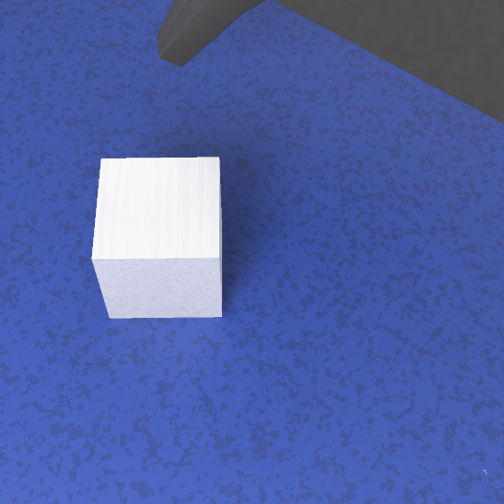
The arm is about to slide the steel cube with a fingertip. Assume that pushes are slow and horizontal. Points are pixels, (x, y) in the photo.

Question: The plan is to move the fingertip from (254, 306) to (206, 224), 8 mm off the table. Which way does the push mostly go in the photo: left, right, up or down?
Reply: up

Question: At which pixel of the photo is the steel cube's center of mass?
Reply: (163, 239)

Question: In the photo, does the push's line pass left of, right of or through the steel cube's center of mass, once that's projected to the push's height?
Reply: Right of it

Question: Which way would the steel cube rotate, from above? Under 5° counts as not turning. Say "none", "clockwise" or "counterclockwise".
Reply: counterclockwise
